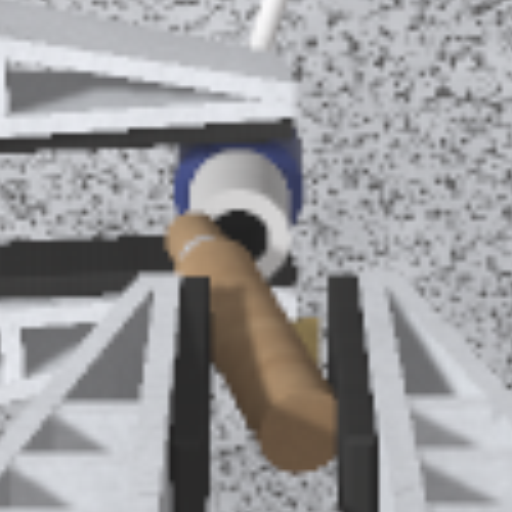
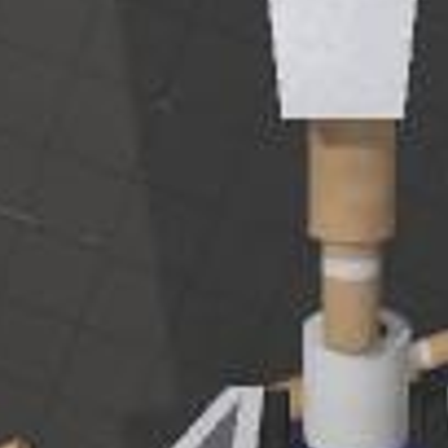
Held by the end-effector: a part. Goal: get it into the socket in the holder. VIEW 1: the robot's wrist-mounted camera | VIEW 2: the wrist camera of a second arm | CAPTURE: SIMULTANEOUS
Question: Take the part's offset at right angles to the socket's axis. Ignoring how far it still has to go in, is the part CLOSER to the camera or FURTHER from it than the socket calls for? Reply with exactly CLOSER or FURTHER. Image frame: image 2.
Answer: CLOSER

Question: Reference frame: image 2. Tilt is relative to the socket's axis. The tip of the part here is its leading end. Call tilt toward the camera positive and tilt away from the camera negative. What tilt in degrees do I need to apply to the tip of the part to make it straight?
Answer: -13°
